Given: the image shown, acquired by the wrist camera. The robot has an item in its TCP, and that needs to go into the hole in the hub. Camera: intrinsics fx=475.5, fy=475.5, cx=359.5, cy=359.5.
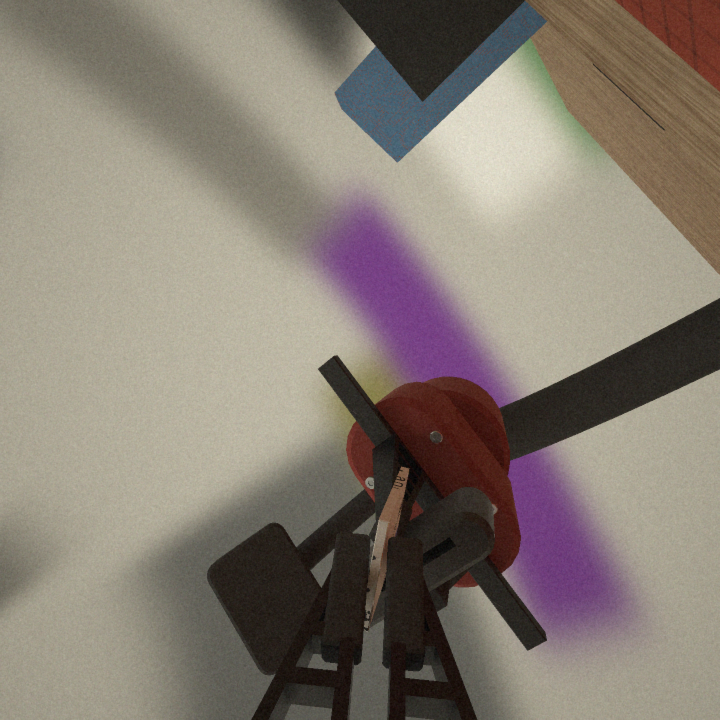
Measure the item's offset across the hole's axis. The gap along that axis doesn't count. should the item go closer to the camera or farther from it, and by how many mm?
farther from the camera, 12.6 mm
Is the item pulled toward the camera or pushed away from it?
pulled
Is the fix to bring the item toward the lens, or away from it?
Away from the lens, 12.6 mm.
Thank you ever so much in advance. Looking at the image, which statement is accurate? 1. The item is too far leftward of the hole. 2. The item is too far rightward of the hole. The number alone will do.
1
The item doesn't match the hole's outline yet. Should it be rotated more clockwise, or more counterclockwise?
It should be rotated more clockwise.
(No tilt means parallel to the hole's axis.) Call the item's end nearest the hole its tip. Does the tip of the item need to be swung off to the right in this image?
Yes.
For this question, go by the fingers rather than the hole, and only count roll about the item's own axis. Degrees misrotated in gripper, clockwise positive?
+7°
